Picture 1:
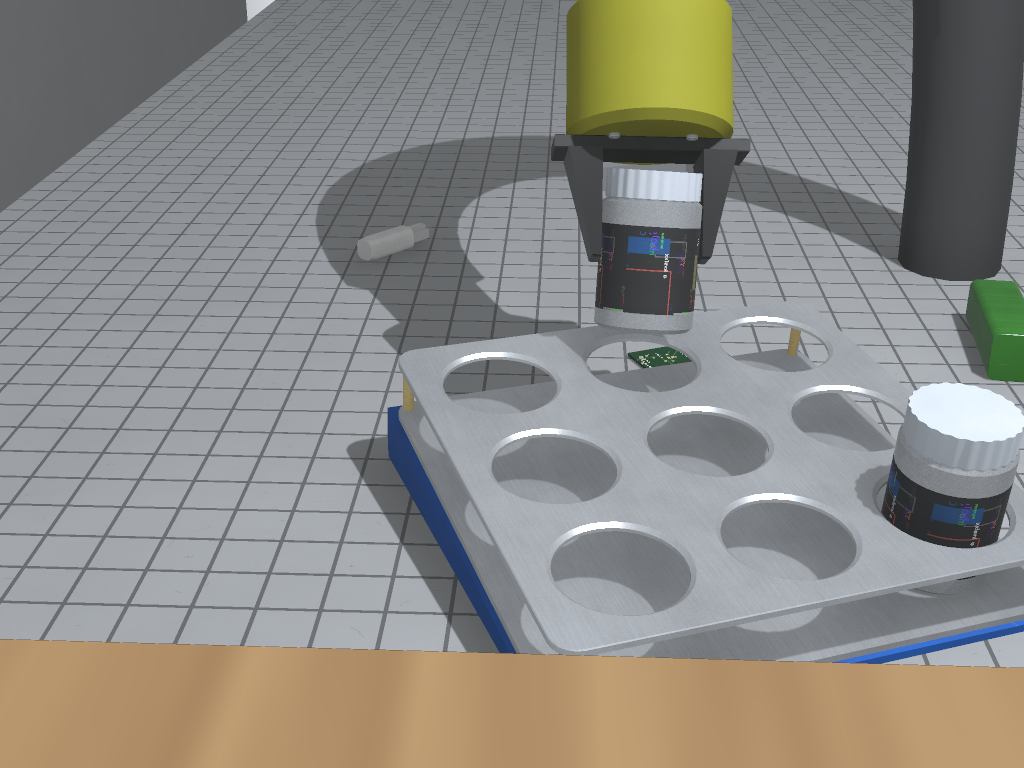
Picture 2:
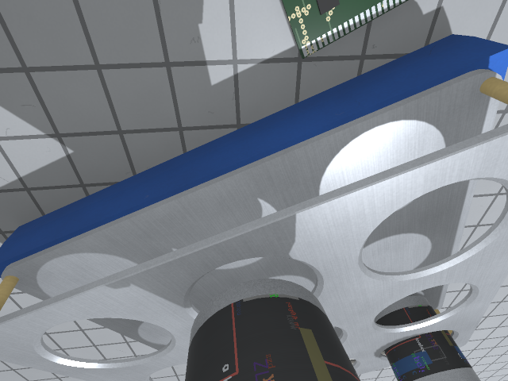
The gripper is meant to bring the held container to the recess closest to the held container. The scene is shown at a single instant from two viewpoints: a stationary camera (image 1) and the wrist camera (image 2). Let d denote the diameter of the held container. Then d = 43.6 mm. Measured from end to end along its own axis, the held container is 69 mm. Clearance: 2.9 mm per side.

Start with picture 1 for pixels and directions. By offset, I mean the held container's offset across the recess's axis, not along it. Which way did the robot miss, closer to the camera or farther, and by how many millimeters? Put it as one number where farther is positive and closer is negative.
+5.9 mm
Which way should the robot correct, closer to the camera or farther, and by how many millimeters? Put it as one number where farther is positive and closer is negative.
-5.9 mm
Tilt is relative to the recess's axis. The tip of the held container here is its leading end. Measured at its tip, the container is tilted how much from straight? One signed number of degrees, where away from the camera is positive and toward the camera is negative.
-21°
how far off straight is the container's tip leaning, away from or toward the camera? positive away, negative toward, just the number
-21°
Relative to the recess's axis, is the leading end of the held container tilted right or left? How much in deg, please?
Right, 1°
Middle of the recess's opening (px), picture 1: (642, 361)
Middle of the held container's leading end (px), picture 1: (642, 328)
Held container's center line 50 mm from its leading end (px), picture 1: (651, 215)
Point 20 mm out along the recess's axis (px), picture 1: (645, 322)
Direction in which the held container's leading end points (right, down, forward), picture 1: [-0.06, 0.99, 0.16]
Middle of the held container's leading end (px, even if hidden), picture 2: (259, 330)
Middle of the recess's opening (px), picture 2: (255, 298)
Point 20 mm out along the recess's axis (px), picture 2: (264, 357)
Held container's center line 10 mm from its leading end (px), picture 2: (264, 358)
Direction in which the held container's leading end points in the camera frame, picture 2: [-0.14, -0.34, 0.93]
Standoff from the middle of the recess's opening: 13.7 mm
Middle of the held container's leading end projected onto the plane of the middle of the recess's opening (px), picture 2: (253, 291)
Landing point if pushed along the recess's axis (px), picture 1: (639, 355)
